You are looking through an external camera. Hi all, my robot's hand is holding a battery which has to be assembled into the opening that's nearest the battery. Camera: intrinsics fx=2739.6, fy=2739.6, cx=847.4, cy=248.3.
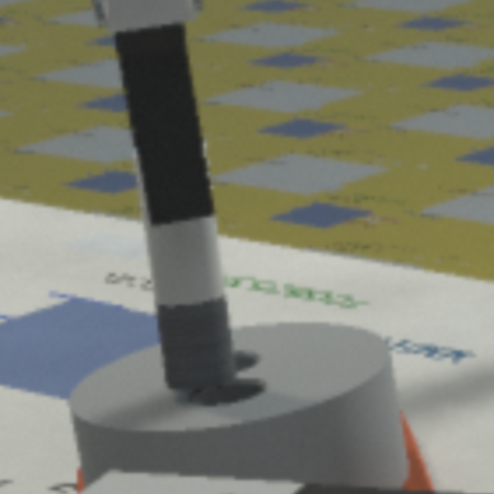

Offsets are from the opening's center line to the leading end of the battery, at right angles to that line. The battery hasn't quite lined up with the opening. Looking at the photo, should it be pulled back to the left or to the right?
It should be pulled back to the right.
